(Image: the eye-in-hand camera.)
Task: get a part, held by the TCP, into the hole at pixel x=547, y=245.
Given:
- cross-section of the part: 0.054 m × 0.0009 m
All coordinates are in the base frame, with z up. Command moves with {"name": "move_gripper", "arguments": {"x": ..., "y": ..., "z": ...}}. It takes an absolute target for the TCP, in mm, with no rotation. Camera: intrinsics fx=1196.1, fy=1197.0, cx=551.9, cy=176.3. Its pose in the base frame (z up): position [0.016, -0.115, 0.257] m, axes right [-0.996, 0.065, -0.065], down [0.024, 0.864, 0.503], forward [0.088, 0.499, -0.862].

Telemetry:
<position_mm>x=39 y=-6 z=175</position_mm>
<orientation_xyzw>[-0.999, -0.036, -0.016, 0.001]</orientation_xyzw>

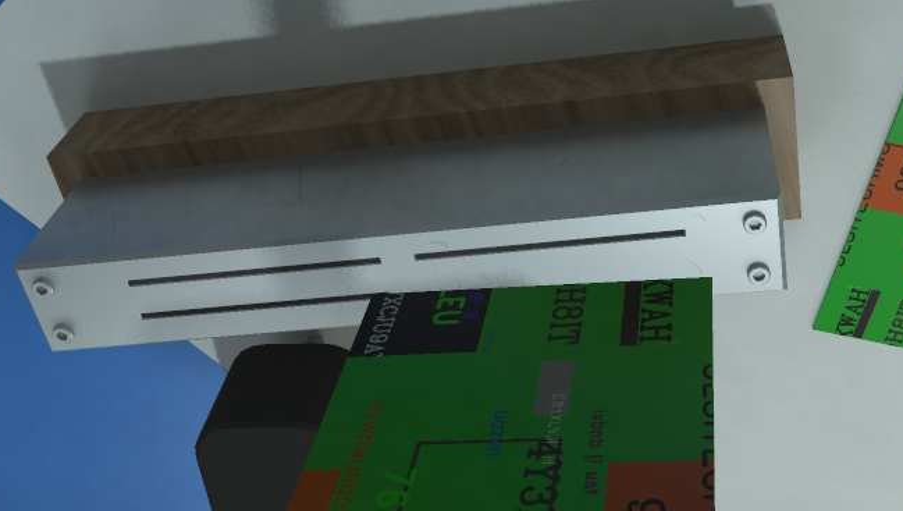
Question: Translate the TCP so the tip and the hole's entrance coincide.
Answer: {"name": "move_gripper", "arguments": {"x": 42, "y": 16, "z": 130}}

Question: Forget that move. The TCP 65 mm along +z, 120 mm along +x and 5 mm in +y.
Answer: {"name": "move_gripper", "arguments": {"x": 159, "y": -1, "z": 240}}
